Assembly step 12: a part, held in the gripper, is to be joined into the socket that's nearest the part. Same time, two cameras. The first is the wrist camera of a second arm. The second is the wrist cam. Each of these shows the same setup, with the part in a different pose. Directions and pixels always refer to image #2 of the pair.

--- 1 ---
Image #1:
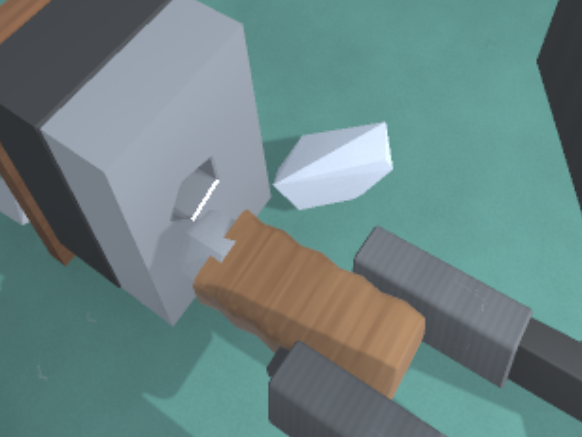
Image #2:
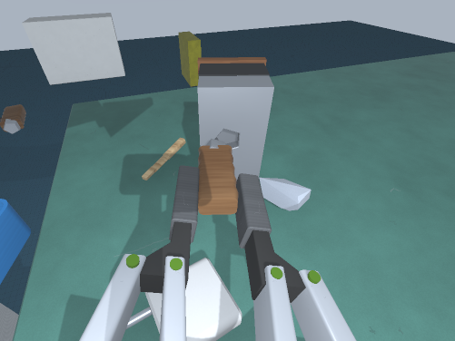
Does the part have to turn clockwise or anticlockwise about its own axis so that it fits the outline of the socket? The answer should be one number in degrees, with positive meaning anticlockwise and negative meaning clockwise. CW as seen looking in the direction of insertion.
-1

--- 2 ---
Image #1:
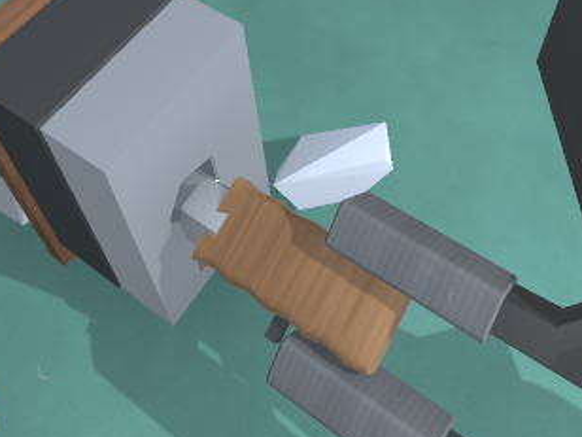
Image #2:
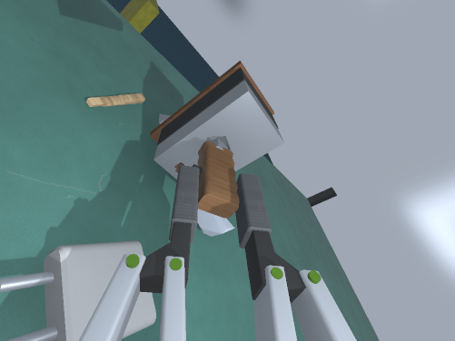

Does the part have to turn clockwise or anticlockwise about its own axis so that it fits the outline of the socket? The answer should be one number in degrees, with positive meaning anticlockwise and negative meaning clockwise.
-24

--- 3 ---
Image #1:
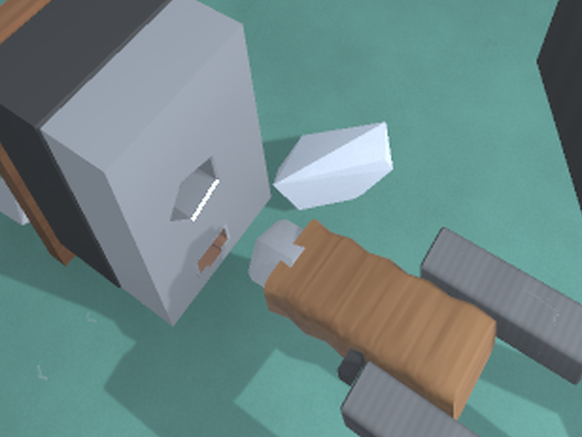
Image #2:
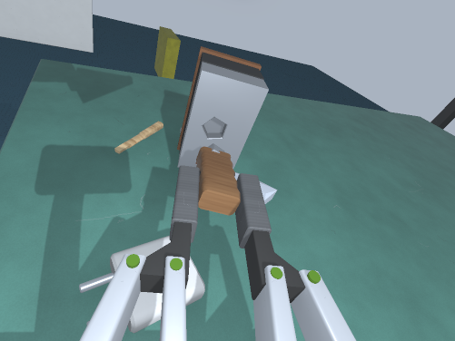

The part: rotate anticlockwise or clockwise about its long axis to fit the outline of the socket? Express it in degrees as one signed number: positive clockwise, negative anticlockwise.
-4

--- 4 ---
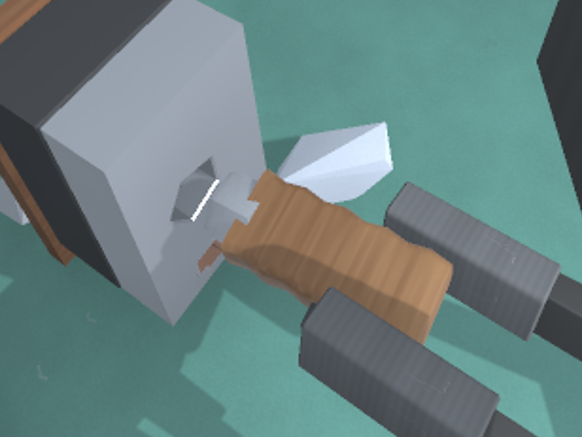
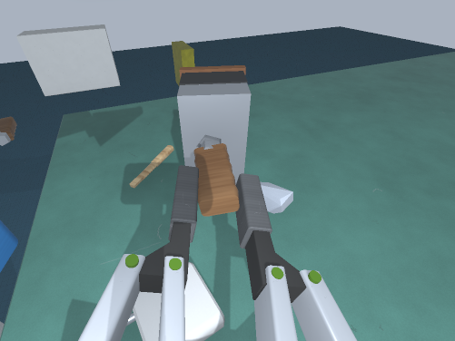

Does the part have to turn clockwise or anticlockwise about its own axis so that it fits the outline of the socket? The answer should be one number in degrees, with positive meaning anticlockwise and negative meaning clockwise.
-8

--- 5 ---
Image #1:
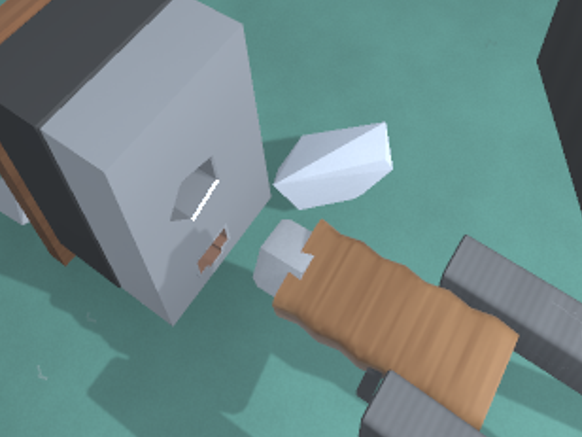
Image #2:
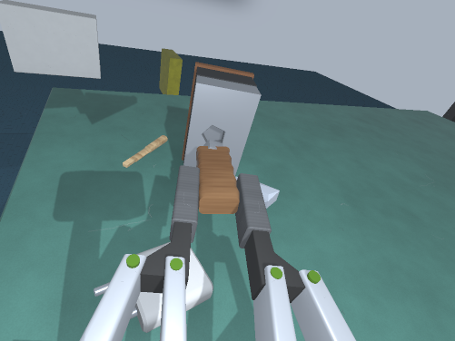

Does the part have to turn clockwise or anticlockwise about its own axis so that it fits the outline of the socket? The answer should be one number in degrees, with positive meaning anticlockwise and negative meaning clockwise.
-7

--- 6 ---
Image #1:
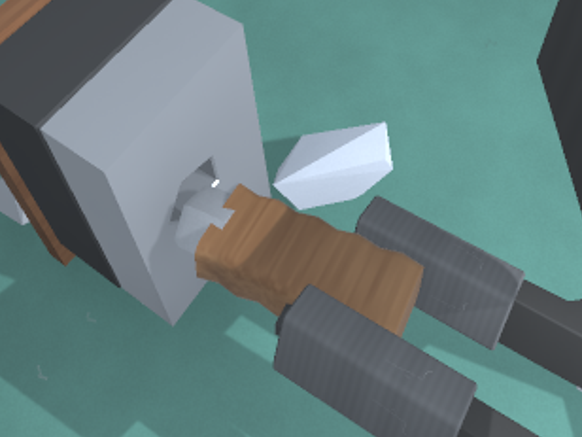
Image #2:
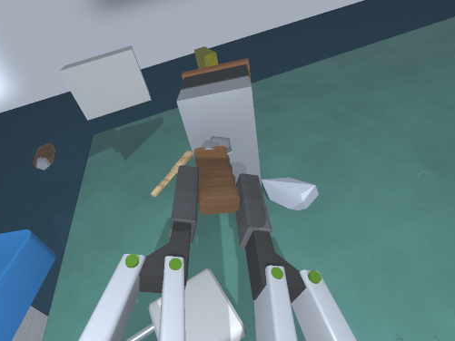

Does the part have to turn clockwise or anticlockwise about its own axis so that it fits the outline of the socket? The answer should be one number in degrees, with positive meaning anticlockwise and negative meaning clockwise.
10
